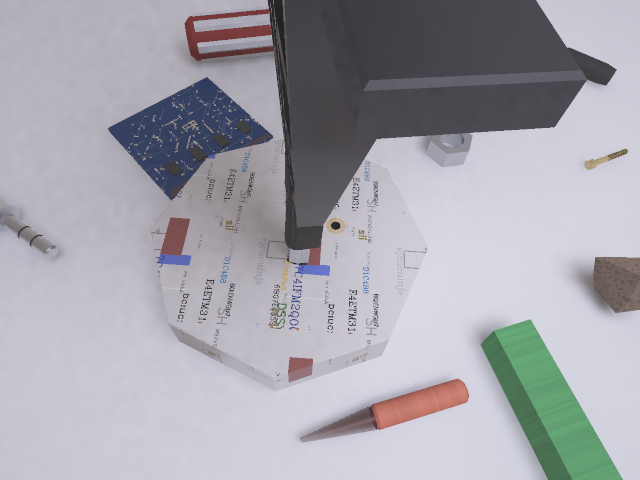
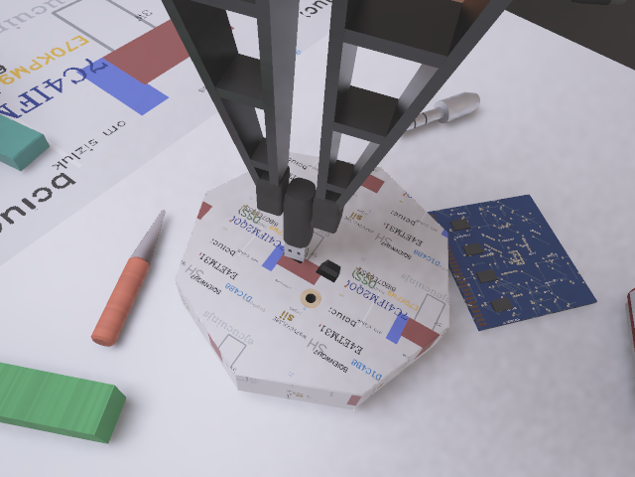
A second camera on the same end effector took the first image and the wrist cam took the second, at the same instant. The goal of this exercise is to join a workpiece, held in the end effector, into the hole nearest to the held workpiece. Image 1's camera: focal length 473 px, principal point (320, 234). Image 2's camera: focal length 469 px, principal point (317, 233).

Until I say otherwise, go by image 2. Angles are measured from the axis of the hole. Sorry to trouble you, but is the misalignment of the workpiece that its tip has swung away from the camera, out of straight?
Yes
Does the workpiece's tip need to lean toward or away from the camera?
It needs to lean toward the camera.
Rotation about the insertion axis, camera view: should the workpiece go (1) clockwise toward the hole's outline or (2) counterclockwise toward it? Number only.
1
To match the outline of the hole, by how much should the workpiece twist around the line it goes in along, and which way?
Clockwise, 12°.
